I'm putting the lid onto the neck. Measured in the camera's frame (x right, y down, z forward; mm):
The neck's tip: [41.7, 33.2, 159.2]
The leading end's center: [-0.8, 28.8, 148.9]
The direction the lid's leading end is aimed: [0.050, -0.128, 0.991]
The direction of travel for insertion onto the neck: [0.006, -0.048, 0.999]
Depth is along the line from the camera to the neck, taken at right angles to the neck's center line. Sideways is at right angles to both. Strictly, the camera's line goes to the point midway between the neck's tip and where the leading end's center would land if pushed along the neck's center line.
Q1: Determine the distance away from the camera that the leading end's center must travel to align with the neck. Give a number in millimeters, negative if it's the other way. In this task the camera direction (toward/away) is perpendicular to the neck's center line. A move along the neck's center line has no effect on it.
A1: 24

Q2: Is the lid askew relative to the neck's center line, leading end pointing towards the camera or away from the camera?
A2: towards

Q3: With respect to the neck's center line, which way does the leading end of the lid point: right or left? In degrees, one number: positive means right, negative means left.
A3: 4

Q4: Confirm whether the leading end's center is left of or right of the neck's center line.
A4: left
